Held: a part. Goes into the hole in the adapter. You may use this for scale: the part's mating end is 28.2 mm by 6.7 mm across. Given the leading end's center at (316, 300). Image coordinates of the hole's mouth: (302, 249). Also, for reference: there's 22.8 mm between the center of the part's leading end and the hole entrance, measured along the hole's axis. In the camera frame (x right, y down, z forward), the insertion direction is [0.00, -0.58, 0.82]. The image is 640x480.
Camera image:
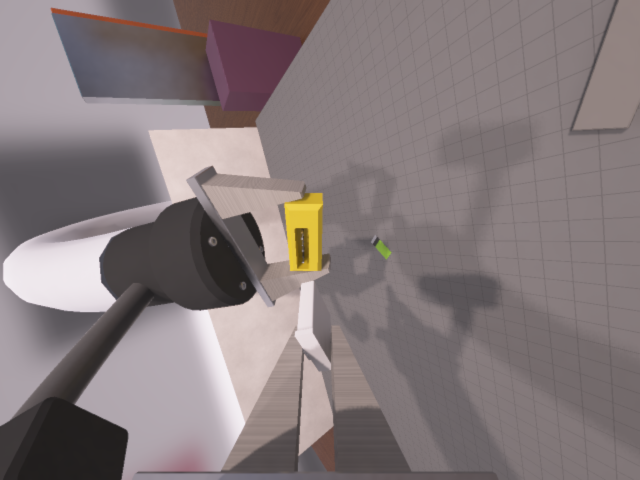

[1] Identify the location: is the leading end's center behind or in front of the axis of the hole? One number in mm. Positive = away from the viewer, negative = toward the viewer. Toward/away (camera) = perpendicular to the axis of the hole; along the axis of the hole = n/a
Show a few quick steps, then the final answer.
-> Leading end at (316, 300), hole at (302, 249)
Gap along the axis ≈ 22.8 mm
Pushed straight in, it lands at (317, 269)
Its miss has a component of 19.3 px away from the viewer
Scale that way ≈ 1.32 px/mm
Offset = 19.3 / 1.32 = 14.6 mm
Answer: 14.6

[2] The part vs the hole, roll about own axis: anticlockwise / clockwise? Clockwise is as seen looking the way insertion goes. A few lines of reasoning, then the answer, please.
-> Across its leading end, its midline runs from (310, 301) to (322, 298)
Matched to the hole, that would run from (310, 300) to (323, 300)
So it's rolled about 19° anticlockwise
Answer: anticlockwise

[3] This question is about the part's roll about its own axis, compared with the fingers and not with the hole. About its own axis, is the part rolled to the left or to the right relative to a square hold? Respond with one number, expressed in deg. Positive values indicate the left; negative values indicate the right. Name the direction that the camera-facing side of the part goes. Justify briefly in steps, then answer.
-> Across its leading end, its midline runs from (310, 301) to (322, 298)
Square in the fingers, that would run from (310, 300) to (323, 300)
So it's rolled about 19° to the left
Answer: 19
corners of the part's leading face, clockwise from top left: (300, 283), (314, 280), (330, 315), (319, 317)
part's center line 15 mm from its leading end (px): (316, 325)
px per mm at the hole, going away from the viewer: 1.4
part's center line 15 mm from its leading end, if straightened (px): (316, 325)
